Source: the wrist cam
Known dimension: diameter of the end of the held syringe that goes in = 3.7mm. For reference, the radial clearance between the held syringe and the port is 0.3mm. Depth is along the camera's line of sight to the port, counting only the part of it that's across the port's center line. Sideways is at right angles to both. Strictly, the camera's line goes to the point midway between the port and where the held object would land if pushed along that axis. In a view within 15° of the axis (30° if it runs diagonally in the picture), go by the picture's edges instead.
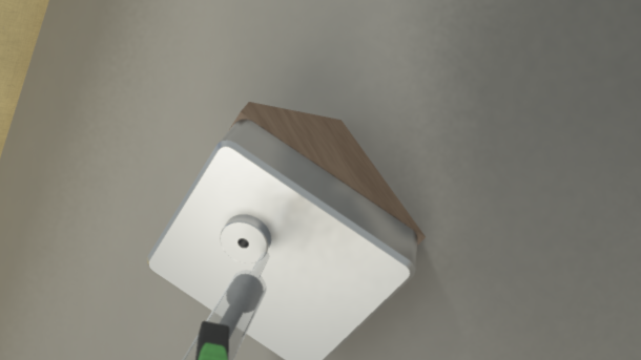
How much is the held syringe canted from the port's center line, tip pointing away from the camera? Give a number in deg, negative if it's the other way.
9
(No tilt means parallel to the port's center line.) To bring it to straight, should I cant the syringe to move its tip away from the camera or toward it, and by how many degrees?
Tip toward the camera, 9°
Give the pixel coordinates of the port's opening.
(243, 243)
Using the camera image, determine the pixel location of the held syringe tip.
(265, 255)
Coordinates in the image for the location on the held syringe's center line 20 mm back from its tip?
(250, 283)
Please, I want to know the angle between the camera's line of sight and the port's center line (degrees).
38
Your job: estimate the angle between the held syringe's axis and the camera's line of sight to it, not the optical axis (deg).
30
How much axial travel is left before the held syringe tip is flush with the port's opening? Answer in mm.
1.3 mm
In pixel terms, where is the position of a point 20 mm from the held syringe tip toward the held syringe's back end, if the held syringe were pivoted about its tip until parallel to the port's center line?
(248, 291)
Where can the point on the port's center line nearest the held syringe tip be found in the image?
(242, 245)
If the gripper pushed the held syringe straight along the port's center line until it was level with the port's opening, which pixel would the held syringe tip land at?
(266, 253)
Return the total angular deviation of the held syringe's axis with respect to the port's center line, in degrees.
9
